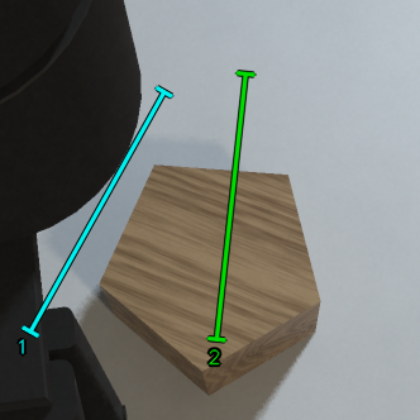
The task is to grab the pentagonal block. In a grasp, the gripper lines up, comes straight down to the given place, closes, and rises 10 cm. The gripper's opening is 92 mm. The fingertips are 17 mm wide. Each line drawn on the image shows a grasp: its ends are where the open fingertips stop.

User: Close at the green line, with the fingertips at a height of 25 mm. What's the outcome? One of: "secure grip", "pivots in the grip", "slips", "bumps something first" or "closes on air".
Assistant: bumps something first
